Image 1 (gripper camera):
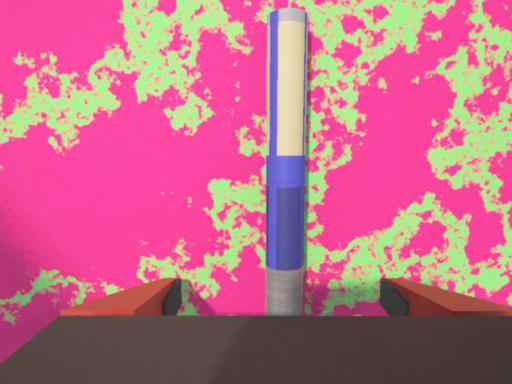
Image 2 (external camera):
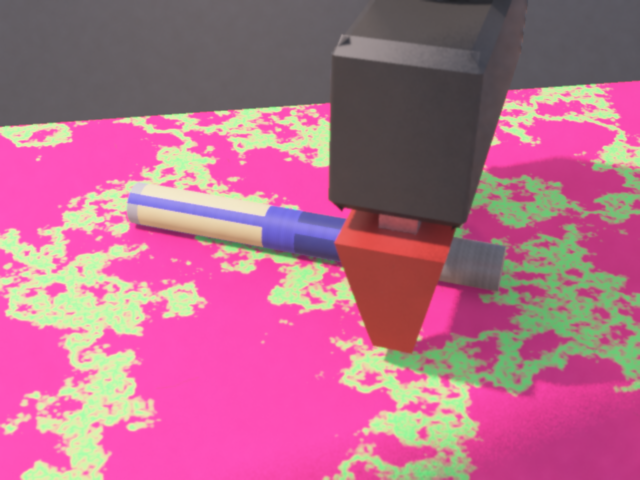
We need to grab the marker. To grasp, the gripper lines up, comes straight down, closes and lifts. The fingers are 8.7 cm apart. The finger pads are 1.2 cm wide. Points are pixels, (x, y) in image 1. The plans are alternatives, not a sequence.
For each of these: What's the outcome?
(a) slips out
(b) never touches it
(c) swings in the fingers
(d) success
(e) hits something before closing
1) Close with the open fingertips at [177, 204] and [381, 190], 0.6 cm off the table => d
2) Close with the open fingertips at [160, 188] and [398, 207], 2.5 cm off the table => b
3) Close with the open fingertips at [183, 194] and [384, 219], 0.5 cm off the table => d
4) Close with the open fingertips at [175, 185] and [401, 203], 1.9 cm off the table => b
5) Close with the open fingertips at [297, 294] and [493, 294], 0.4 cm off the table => e
